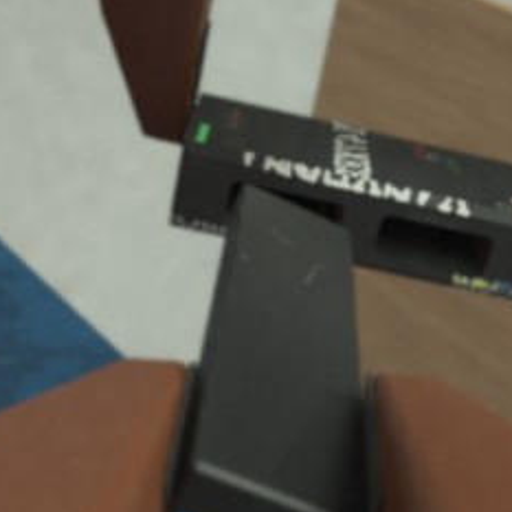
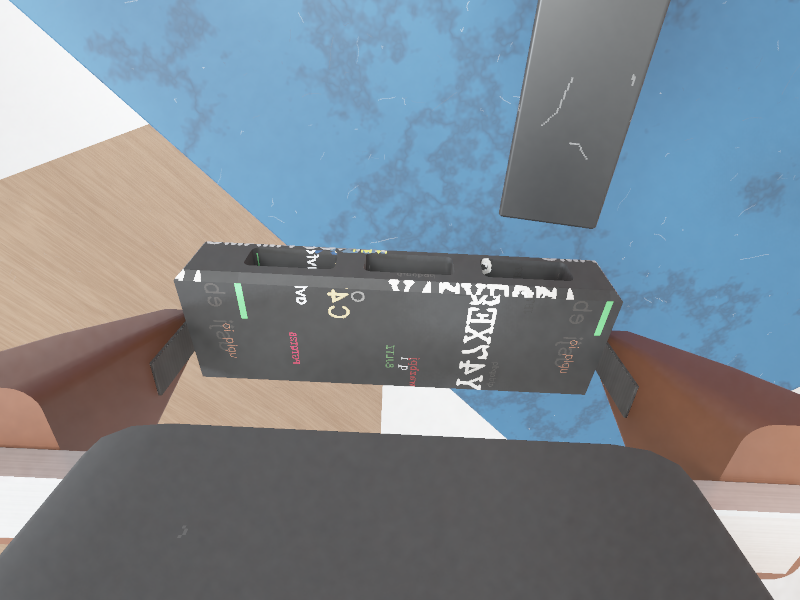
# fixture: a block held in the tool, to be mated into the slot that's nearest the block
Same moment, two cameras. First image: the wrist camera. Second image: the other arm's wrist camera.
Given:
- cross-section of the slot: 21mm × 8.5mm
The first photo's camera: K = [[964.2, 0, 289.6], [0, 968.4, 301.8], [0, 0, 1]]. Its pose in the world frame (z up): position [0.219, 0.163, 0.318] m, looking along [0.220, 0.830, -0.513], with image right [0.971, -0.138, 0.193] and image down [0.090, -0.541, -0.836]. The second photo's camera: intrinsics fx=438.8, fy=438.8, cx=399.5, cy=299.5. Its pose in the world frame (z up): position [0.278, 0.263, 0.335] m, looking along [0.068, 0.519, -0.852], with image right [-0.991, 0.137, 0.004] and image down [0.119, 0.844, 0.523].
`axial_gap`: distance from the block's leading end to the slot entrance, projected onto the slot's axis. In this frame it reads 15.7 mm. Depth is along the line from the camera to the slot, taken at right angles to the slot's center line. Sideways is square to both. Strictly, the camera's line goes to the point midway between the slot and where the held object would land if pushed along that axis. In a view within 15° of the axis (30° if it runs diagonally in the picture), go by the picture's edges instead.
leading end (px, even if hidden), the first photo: [290, 222]
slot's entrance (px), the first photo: [284, 214]
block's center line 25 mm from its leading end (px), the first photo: [285, 292]
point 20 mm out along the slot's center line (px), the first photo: [281, 261]
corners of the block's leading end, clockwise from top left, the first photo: [246, 185], [347, 231], [332, 258], [232, 214]
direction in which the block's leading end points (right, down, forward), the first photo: [0.02, -0.46, 0.89]
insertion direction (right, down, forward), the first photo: [0.02, -0.46, 0.89]
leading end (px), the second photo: [545, 217]
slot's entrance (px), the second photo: [525, 269]
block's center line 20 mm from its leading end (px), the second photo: [571, 114]
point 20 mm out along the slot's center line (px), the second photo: [545, 188]
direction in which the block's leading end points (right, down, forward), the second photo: [-0.04, 0.82, 0.58]
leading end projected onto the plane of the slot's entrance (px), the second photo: [529, 281]
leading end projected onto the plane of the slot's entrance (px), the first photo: [292, 188]
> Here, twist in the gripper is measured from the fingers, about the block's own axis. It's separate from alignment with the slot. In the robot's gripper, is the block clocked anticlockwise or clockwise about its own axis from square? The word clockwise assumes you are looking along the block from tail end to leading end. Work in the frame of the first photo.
clockwise
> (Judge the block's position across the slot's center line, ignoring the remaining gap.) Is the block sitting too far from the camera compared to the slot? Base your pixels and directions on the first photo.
No
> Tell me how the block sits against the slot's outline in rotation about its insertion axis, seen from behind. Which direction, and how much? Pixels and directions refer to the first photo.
Clockwise, 13 degrees
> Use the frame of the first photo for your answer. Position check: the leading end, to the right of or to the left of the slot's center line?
right
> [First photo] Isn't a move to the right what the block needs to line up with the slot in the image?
No
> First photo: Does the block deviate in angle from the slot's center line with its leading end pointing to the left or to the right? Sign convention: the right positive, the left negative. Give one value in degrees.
0
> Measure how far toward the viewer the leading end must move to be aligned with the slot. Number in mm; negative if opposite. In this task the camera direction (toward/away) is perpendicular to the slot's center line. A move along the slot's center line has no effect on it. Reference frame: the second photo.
-4.9
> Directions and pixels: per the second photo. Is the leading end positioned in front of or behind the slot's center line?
in front
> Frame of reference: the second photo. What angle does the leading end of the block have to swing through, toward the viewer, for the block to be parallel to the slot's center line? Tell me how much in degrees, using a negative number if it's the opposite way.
0
